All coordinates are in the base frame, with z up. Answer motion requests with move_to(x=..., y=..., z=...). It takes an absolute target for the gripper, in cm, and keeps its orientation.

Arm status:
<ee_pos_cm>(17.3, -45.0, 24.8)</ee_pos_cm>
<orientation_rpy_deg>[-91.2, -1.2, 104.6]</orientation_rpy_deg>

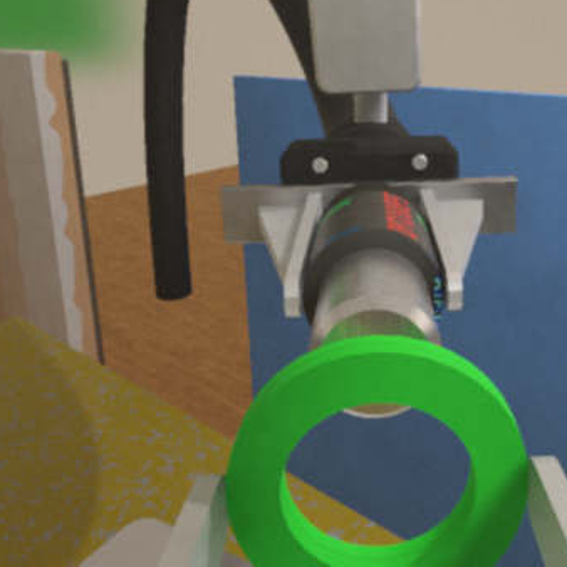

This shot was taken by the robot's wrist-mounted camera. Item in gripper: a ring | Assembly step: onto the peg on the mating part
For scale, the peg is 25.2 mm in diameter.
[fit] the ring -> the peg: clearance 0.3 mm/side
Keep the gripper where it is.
move_to(x=17.3, y=-45.0, z=24.8)
